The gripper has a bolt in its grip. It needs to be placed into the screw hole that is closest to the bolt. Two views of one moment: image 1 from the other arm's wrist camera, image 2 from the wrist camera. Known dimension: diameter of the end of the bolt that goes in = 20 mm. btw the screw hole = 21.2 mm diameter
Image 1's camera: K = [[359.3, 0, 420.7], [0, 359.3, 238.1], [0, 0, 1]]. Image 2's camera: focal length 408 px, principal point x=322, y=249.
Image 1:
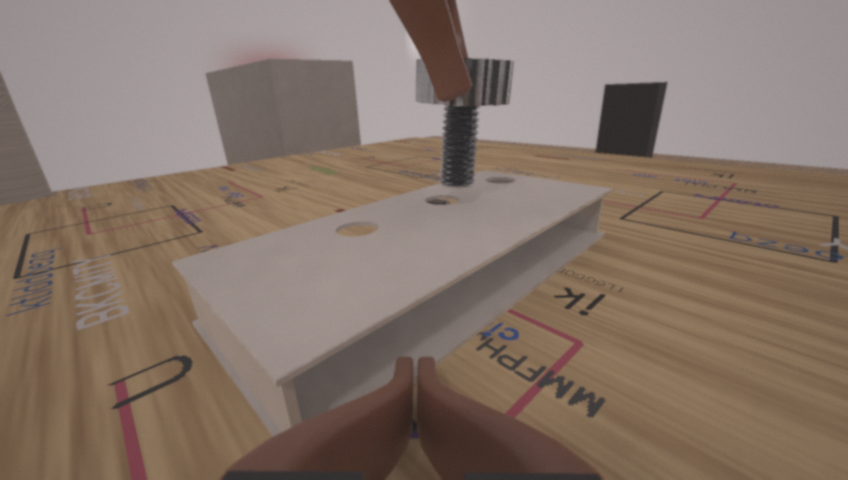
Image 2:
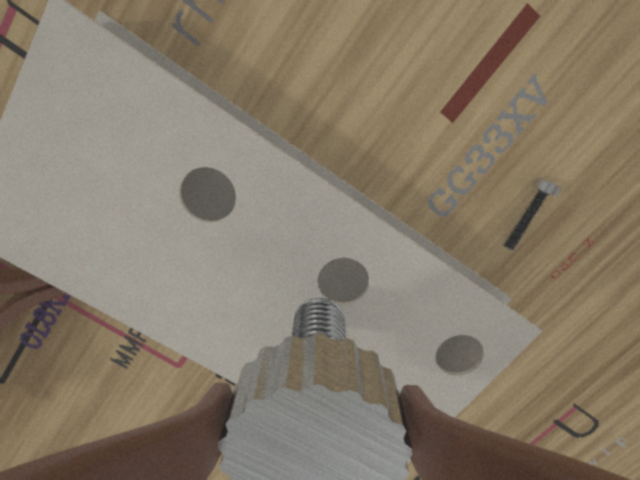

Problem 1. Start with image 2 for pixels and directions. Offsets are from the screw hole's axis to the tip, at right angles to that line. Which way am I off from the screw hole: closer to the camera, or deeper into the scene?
Deeper into the scene.

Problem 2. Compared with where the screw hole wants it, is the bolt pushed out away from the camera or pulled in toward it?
Pushed out

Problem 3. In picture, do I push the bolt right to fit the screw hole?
Yes

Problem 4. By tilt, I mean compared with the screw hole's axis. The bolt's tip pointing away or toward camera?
toward
